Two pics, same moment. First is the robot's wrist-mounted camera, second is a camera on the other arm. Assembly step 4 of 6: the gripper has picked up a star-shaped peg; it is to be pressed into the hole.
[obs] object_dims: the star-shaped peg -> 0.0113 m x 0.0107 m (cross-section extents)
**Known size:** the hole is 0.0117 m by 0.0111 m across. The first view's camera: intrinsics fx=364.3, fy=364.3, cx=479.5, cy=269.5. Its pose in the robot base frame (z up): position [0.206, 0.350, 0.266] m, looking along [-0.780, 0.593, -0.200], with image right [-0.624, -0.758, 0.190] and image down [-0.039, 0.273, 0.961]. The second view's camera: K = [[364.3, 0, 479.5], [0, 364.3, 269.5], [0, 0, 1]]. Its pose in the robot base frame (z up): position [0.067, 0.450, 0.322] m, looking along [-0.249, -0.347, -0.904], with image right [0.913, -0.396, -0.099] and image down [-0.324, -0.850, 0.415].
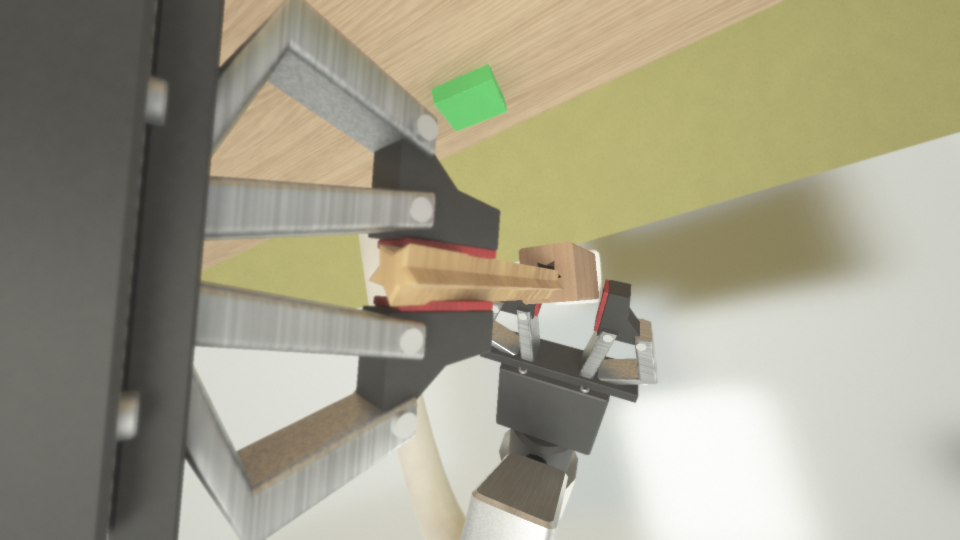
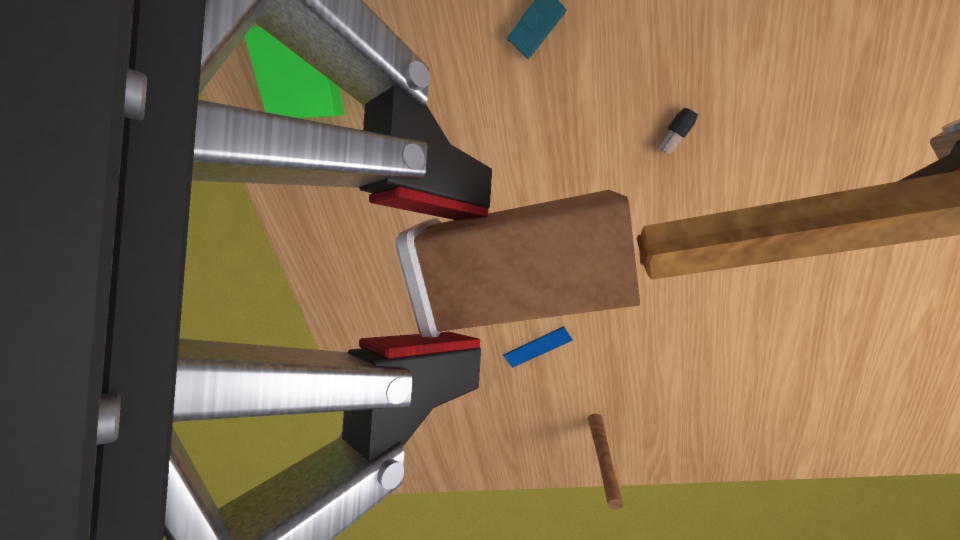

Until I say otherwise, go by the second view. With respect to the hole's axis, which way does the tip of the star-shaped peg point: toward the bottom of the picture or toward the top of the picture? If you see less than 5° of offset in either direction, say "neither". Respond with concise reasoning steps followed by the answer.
Tip at [642, 252]
50 mm back along its center line: [933, 205]
If it were straight, that would be at [933, 206]
The difference has a component of 0.6 px toward the top of the picture
At about 5.5 px/mm, that's 0.6 / 5.5 = 0.1 mm
Its rear end leans asin(0.1 / 50) = 0° that way
=> neither
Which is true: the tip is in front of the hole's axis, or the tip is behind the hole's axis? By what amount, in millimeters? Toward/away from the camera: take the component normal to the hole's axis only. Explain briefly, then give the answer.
The second view: tip at [642, 252], hole at [622, 242]
The first view: tip at [549, 283], hole at [546, 273]
Let g be the gap along the axis, d the offset away from the second view's camera, and s the offset downward in the second view
s ≈ 2.8 mm
In the second view it looks 3.5 mm out along the axis: 0.99 g - 0.16 d = 3.5
In the first view it looks 3.4 mm across the axis (down is positive): -1.0 d + 0.01 s = 3.4
Solving: g = 3.0 mm, d = -3.4 mm
=> 3.4 mm in front
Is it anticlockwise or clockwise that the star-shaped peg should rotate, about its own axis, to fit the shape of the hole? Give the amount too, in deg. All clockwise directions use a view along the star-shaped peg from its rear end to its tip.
8° anticlockwise
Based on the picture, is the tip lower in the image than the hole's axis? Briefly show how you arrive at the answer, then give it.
Tip at [642, 252], hole at [622, 242]
Gap along the axis ≈ 3.0 mm
Pushed straight in, it lands at [627, 255]
Its miss has a component of 13.0 px toward the bottom of the picture
Scale that way ≈ 4.6 px/mm
Offset = 13.0 / 4.6 = 2.8 mm
=> Yes
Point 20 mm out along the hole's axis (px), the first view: [528, 271]
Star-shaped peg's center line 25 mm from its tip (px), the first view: [525, 281]
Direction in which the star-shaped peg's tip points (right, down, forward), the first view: [0.48, 0.05, 0.88]
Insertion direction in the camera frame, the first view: [0.48, 0.06, 0.88]
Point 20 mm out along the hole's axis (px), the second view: [722, 226]
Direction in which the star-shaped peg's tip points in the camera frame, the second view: [-0.96, 0.16, 0.21]
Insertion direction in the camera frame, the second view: [-0.96, 0.16, 0.21]
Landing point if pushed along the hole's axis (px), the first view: [552, 283]
